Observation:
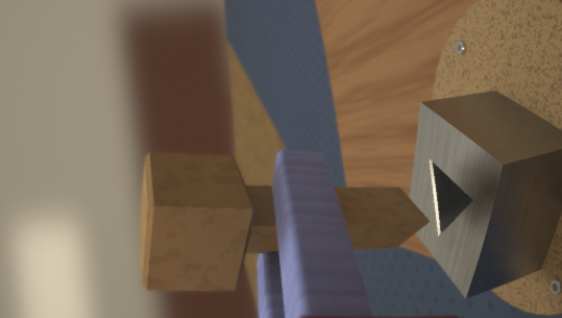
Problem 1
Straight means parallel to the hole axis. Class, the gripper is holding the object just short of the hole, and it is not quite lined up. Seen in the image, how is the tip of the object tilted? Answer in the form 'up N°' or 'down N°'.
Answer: down 9°

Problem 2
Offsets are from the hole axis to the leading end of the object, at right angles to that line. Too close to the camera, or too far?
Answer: Too far.

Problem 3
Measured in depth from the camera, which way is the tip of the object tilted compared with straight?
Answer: Away from the camera

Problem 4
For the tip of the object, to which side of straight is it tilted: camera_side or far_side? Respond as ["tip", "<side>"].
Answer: ["tip", "far_side"]

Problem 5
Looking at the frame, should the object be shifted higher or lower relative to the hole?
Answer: Higher

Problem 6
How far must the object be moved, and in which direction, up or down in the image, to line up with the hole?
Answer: 3 mm up
